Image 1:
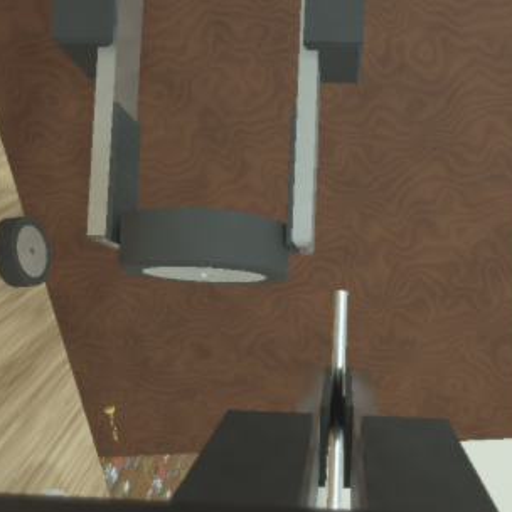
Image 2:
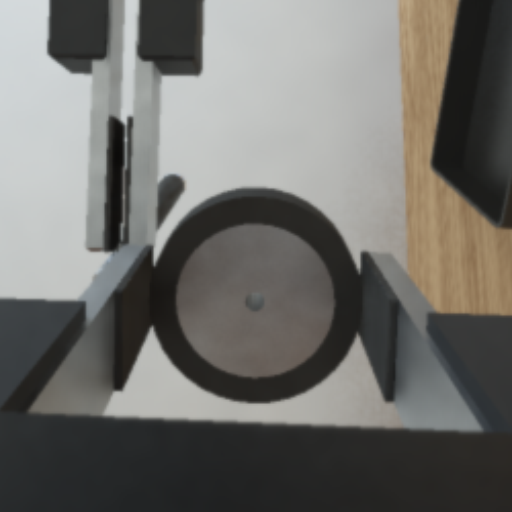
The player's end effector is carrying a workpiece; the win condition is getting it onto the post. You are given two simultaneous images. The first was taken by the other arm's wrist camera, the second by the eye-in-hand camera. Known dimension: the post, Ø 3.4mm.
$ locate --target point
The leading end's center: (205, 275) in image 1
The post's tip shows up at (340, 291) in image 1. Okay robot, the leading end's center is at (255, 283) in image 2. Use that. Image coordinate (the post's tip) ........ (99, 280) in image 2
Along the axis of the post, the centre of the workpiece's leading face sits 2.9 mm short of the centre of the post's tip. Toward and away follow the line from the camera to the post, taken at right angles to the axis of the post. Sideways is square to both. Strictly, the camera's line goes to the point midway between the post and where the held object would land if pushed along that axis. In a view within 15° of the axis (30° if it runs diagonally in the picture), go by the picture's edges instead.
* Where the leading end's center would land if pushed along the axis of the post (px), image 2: (255, 280)
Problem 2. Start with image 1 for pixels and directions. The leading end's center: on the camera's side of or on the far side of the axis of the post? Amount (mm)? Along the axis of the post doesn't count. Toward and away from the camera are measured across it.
Far side, 2.7 mm
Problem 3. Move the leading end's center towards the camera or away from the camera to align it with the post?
Towards
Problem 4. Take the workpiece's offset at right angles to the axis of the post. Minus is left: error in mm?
-34.9 mm
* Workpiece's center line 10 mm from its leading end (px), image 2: (255, 297)
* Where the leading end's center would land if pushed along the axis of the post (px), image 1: (204, 286)
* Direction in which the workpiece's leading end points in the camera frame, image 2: [0.05, -0.13, 0.99]
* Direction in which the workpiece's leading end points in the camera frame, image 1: [-0.04, 1.00, -0.07]
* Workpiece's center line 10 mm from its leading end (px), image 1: (207, 237)
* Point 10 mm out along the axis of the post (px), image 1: (342, 252)
